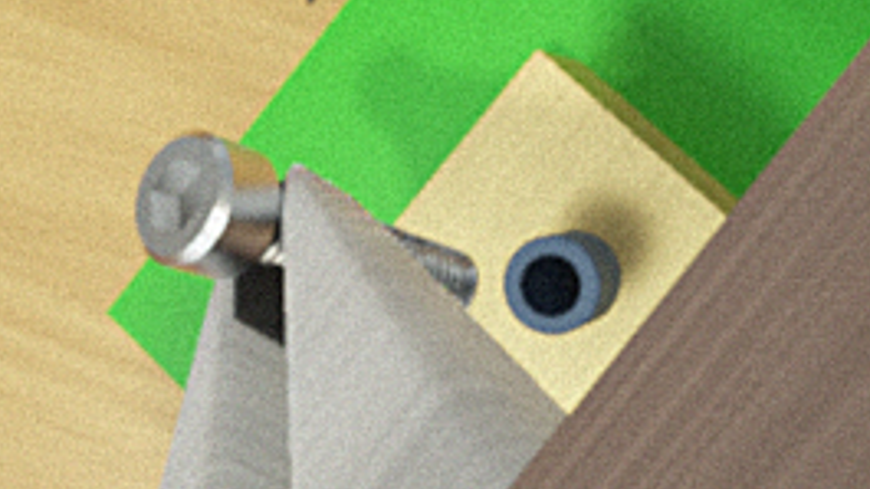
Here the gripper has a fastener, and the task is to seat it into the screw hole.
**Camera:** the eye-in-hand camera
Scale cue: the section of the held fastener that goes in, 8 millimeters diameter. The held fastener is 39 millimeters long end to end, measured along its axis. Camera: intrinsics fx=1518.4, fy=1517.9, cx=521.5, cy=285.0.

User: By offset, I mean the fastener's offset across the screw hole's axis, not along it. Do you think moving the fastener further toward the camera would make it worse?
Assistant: No
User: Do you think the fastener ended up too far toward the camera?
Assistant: No
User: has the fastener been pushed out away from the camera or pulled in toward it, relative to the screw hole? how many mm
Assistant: pushed out away from the camera, 1.9 mm
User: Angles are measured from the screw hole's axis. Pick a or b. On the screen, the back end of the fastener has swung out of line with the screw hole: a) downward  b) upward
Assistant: b
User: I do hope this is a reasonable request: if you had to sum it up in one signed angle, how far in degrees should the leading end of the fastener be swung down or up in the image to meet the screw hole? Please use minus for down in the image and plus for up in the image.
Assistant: +20.5°
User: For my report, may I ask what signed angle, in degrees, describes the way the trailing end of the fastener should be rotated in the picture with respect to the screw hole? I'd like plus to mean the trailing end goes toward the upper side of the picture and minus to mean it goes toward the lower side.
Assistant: -20.5°
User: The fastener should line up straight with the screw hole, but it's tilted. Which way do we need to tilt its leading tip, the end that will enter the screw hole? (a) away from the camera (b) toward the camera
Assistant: a
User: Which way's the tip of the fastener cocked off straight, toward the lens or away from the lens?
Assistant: Toward
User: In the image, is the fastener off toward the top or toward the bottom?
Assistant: Top
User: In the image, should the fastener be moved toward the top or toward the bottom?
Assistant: Bottom
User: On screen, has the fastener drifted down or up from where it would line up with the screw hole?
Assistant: Up
